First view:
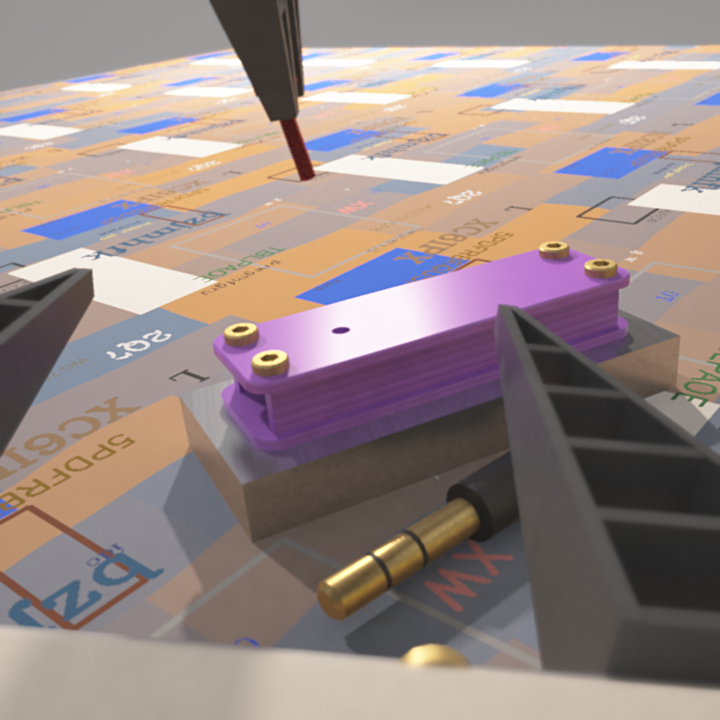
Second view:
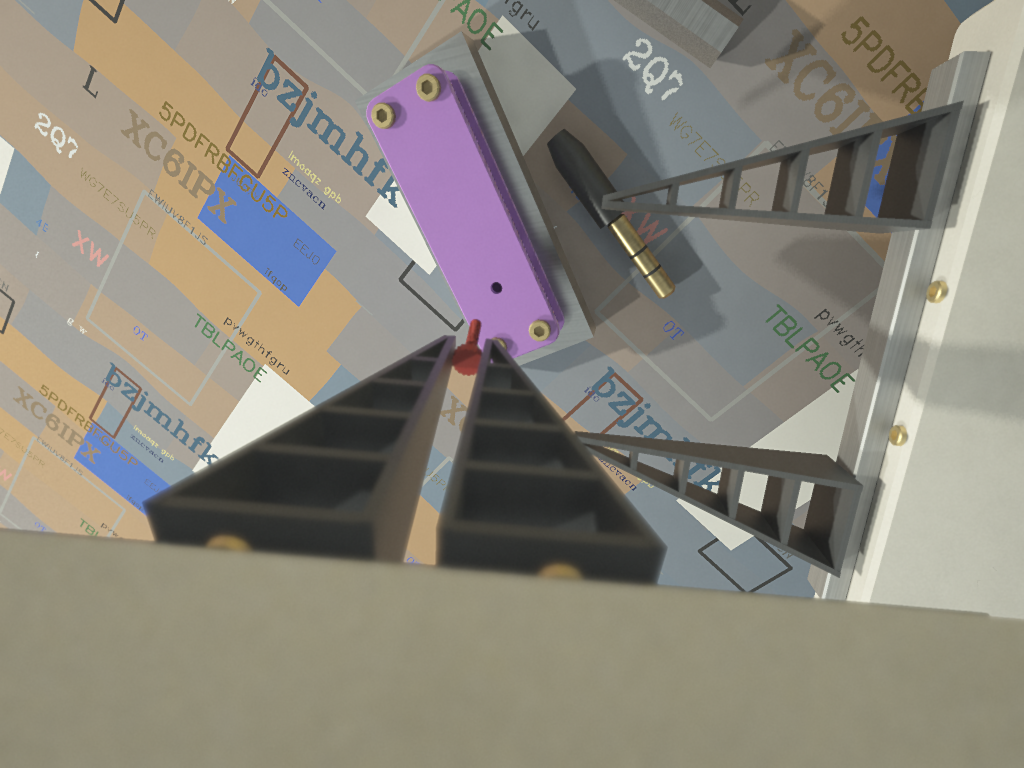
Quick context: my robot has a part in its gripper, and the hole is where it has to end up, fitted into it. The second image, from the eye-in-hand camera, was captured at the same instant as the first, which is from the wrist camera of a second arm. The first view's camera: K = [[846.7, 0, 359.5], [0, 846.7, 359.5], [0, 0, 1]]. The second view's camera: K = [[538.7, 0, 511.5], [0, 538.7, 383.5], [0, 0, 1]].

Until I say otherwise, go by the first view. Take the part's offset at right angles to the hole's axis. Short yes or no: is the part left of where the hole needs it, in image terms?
Yes
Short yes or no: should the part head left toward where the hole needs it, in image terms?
No
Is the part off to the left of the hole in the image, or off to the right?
It's off to the left.
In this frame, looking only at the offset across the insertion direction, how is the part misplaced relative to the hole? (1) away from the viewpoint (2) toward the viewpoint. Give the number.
2
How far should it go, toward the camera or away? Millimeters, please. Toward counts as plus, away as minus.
-1.9 mm
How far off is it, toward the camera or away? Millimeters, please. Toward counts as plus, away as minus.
+1.9 mm
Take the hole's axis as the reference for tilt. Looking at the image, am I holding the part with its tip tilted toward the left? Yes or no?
No
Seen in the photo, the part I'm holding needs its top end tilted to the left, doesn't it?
No
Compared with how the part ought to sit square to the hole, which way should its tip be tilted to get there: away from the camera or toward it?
Toward it
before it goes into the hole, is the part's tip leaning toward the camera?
no
